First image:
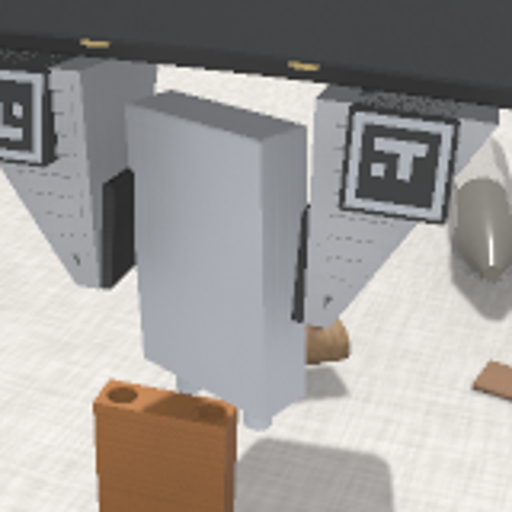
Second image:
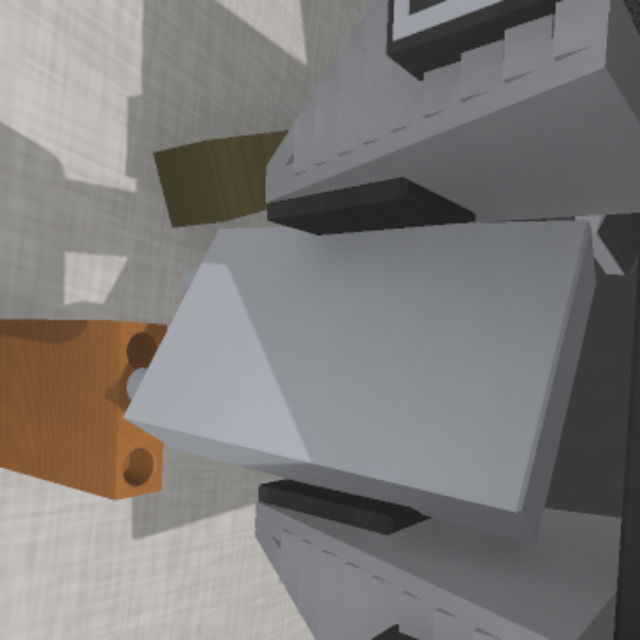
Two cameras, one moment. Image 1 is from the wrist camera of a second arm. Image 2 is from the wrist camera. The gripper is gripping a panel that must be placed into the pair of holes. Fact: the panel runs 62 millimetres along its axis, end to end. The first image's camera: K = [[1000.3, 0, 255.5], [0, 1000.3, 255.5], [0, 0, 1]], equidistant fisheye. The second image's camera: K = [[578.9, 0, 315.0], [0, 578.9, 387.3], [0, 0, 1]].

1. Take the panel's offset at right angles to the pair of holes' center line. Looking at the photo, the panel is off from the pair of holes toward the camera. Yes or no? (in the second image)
No
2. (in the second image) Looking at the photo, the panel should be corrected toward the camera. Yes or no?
Yes
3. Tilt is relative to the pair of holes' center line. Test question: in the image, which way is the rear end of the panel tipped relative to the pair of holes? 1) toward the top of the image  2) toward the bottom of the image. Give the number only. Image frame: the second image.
2
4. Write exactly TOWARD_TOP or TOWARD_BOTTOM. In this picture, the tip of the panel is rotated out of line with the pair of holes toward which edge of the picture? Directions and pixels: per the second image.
TOWARD_TOP
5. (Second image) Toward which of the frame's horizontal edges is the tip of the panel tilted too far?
Toward the top edge
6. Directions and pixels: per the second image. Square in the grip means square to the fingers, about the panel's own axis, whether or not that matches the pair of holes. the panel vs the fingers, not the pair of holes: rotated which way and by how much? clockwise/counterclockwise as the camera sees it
clockwise, 29°
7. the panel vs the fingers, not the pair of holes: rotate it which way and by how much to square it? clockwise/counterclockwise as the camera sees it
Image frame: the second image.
counterclockwise, 29°
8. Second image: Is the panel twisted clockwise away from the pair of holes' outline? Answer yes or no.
Yes
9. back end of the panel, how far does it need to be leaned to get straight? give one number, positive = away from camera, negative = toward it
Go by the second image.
-2°
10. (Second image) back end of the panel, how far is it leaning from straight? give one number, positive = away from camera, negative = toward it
+2°
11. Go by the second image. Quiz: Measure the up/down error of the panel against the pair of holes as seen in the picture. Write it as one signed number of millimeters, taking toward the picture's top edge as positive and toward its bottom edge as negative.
+12.9 mm
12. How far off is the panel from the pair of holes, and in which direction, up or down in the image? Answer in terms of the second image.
12.9 mm up
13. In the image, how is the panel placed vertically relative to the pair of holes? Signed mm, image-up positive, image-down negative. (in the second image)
+12.9 mm
